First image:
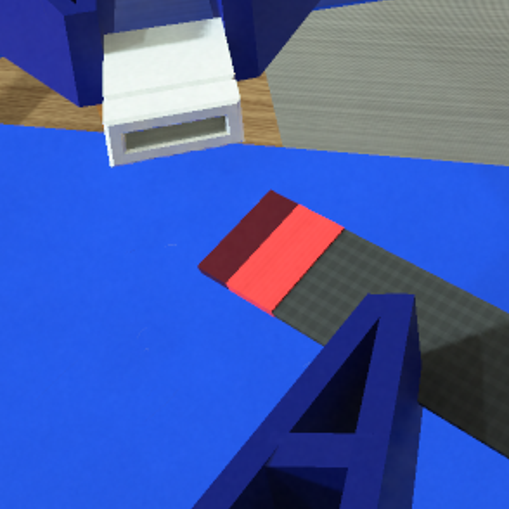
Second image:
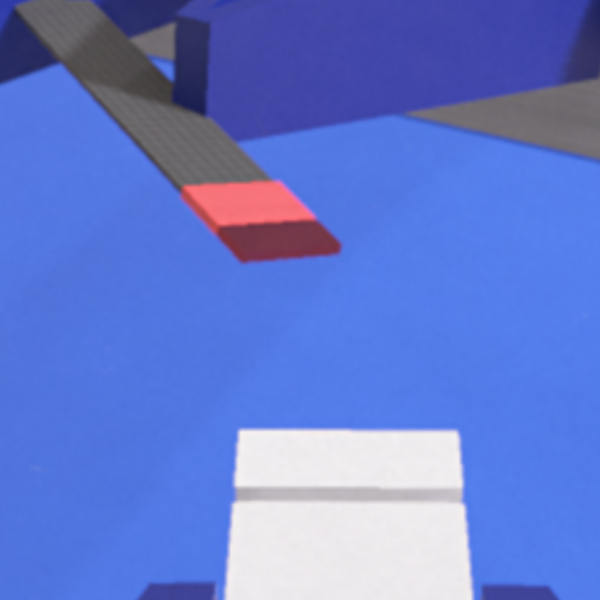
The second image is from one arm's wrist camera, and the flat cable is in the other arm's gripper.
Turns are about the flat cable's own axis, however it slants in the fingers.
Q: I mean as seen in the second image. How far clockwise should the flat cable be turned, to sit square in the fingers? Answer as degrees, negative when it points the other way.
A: -19
